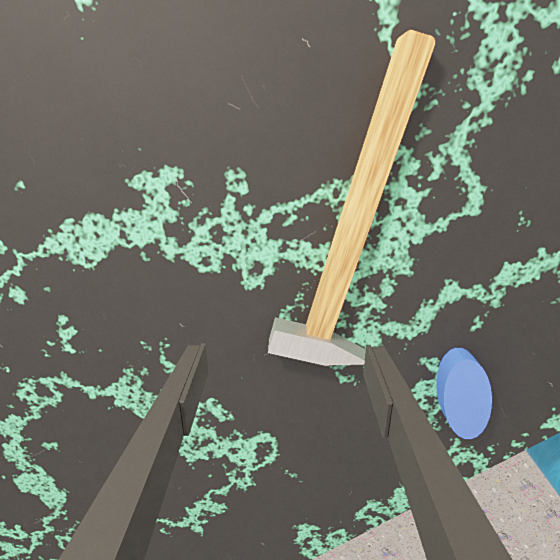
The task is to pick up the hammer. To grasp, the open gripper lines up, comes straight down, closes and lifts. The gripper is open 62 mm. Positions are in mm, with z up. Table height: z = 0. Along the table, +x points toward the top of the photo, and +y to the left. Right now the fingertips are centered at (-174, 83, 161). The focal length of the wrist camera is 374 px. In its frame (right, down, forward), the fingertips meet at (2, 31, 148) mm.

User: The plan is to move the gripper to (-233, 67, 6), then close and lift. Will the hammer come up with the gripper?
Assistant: Yes.
